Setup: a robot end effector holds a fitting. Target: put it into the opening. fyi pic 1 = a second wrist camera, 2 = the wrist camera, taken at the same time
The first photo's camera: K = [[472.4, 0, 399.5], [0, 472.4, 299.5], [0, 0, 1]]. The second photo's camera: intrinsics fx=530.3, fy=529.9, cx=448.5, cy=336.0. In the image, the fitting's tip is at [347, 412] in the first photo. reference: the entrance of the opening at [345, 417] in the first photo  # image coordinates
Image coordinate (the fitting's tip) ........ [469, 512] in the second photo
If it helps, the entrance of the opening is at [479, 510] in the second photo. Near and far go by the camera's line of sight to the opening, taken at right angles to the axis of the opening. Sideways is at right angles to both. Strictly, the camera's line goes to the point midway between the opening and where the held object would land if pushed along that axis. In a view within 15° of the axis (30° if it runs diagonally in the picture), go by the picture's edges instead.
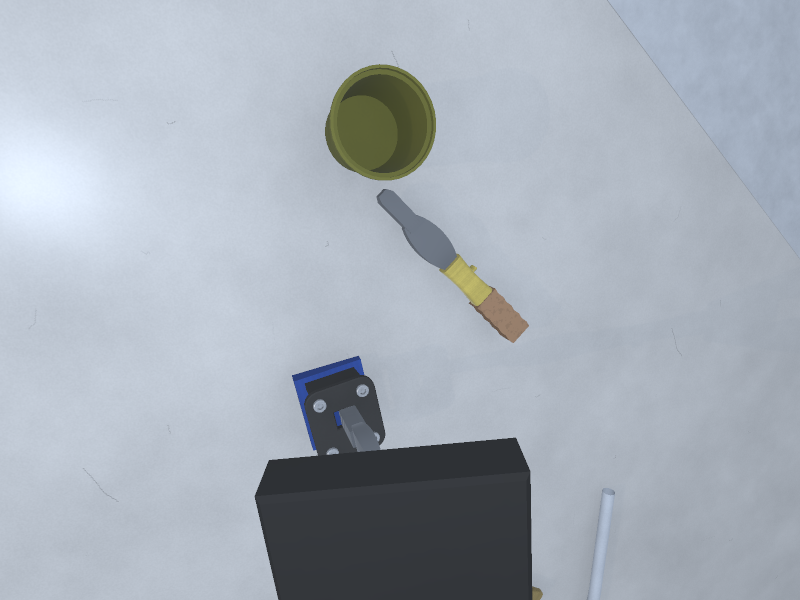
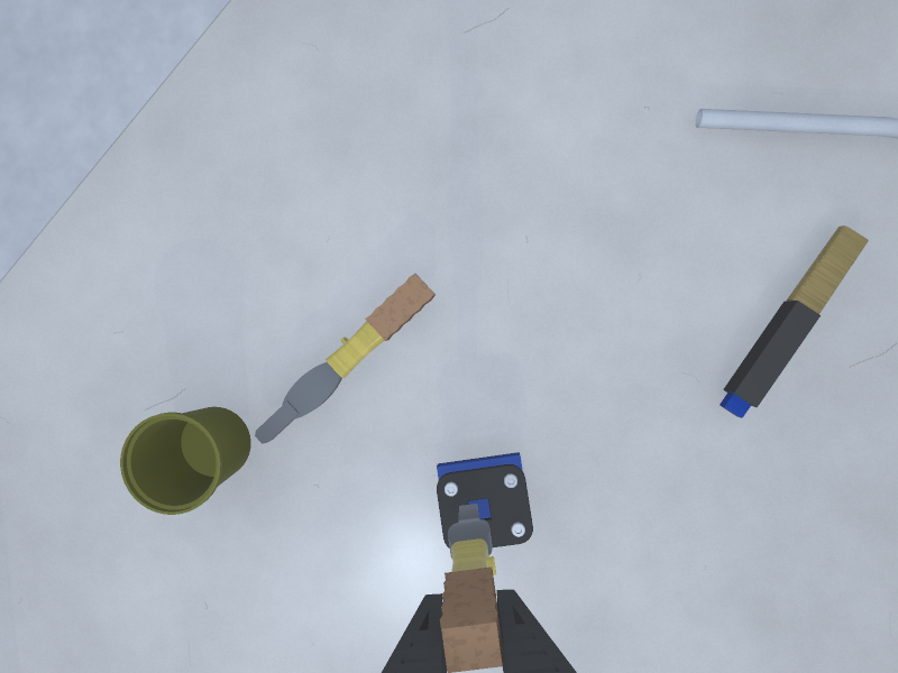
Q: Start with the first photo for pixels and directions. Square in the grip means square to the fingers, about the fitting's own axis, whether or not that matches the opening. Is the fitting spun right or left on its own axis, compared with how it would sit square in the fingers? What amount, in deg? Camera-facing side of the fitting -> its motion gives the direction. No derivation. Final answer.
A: 4.1° left

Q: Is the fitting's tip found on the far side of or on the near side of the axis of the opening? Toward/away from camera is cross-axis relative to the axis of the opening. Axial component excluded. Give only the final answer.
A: Near side

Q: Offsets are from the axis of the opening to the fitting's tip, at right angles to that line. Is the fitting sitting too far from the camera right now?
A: No

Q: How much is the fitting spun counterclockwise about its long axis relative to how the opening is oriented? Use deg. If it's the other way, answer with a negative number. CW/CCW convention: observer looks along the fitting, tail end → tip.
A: -0.6
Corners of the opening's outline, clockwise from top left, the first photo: [334, 413], [352, 406], [356, 422], [338, 429]
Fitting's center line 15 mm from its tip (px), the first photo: [357, 431]
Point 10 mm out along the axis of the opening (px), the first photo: [352, 429]
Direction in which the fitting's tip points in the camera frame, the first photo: [-0.35, -0.23, 0.91]
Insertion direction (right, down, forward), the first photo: [-0.37, -0.21, 0.91]
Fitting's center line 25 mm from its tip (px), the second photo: [469, 535]
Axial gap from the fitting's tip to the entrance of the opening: 2.9 mm
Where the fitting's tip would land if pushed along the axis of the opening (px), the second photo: [469, 509]
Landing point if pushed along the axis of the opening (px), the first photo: [345, 409]

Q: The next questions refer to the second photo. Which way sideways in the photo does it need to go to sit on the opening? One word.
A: right

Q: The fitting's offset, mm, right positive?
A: -3.6 mm

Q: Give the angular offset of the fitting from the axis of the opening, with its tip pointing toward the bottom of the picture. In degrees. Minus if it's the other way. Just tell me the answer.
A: -1.0

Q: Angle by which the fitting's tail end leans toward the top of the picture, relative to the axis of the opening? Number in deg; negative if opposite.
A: -1.0
